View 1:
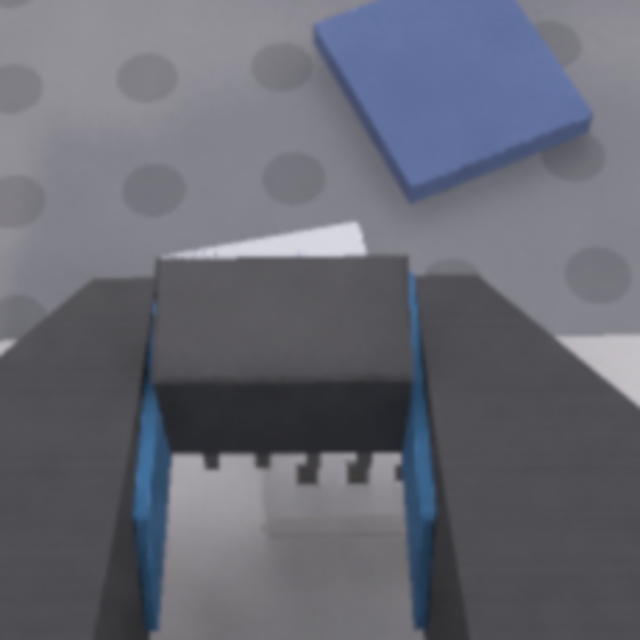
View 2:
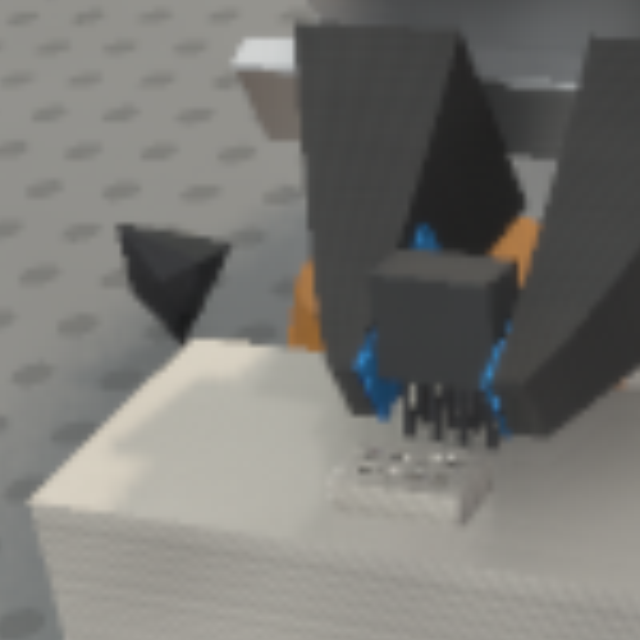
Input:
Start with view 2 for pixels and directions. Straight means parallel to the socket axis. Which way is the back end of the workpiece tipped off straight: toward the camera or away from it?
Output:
The back end is tipped away from the camera.

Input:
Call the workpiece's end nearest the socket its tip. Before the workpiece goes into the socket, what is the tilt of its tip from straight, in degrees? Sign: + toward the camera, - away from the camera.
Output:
+5°

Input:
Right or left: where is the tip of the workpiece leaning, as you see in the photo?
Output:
left

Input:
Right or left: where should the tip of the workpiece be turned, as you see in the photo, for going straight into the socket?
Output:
right

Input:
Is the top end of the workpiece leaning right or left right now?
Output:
Right

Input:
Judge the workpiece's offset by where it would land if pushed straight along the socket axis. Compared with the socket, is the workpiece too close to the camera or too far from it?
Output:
Too close

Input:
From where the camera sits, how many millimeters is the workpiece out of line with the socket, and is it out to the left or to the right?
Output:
6.3 mm, to the right

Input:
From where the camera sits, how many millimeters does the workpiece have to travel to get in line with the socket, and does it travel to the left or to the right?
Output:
6.3 mm, to the left
